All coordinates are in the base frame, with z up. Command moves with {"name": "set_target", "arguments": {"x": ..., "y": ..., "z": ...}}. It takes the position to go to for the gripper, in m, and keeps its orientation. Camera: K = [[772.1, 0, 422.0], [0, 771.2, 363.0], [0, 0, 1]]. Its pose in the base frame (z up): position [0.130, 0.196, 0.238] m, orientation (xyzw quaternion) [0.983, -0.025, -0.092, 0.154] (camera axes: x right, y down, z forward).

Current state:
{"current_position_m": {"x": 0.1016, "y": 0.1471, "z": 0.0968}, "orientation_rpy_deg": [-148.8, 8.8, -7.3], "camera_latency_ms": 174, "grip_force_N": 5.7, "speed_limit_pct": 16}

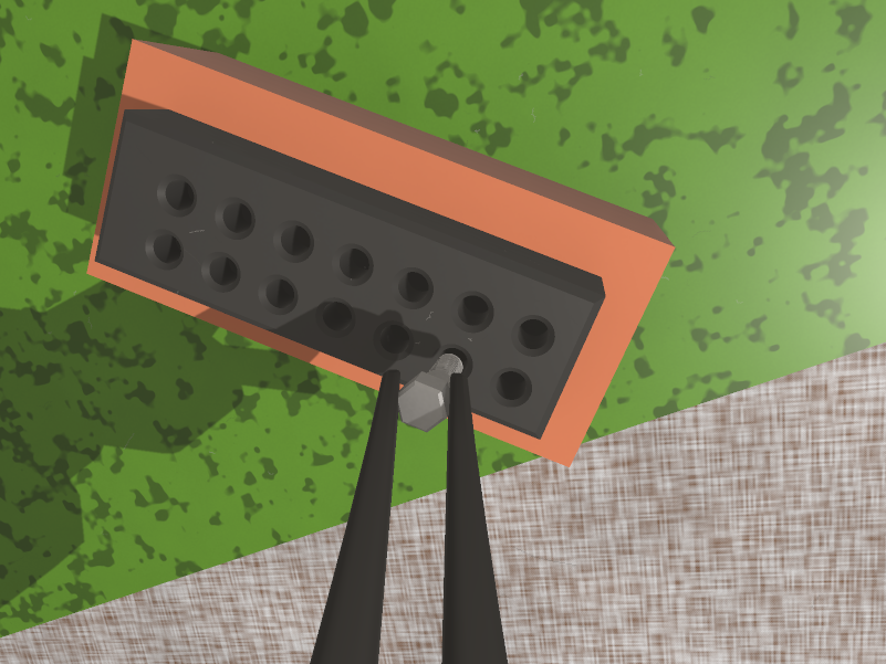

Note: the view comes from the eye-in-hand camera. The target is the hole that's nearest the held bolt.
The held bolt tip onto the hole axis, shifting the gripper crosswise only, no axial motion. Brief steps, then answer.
Now at {"x": 0.1016, "y": 0.1471, "z": 0.0968}
Move by {"x": -0.0010, "y": -0.0024, "z": 0.0000}
x: 0.1016 - 0.0010 = 0.1006
y: 0.1471 - 0.0024 = 0.1447
z: 0.0968 + 0.0000 = 0.0968
Answer: {"name": "set_target", "arguments": {"x": 0.1006, "y": 0.1447, "z": 0.0968}}

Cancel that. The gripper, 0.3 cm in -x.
{"name": "set_target", "arguments": {"x": 0.0986, "y": 0.1471, "z": 0.0968}}
